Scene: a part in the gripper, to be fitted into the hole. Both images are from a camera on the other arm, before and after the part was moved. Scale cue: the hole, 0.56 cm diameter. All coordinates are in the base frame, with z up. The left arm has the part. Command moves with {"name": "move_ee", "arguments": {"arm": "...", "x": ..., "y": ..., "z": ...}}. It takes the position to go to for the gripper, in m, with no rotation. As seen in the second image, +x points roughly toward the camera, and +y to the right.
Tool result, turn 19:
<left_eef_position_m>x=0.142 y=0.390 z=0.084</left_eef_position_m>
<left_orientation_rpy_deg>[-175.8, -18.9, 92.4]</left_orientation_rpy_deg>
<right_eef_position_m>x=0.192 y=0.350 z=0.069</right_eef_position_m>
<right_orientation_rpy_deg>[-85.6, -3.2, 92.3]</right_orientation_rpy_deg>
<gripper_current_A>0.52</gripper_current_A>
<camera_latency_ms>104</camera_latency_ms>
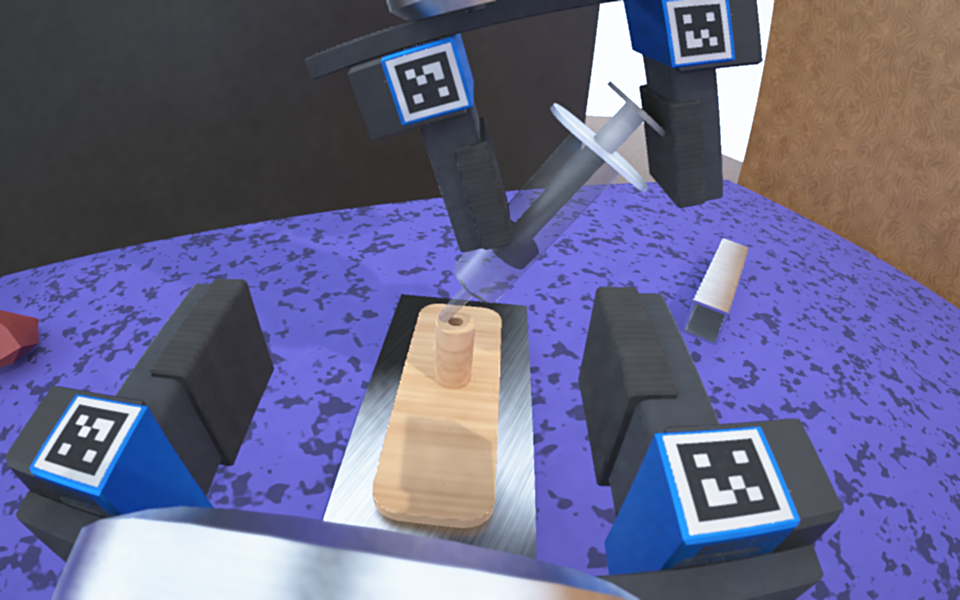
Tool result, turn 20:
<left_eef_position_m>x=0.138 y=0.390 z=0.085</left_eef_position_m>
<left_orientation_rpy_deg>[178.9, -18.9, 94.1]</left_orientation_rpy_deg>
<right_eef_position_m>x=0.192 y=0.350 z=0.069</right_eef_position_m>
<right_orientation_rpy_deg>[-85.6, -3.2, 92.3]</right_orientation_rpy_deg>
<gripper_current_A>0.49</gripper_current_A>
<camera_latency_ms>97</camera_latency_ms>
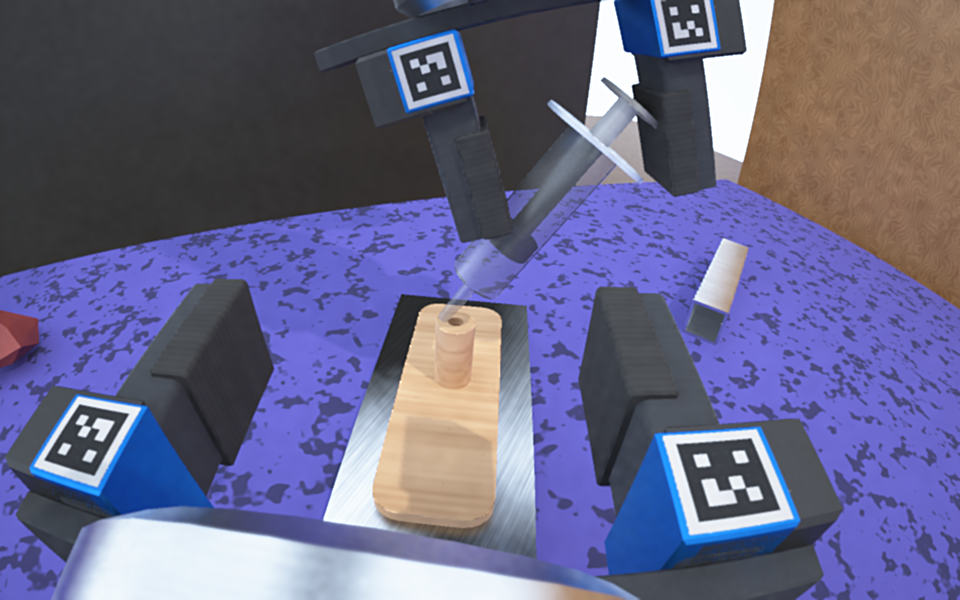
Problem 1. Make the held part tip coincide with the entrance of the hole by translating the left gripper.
{"name": "move_ee", "arguments": {"arm": "left", "x": 0.133, "y": 0.394, "z": 0.081}}
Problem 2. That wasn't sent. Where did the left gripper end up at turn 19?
x=0.142 y=0.390 z=0.084
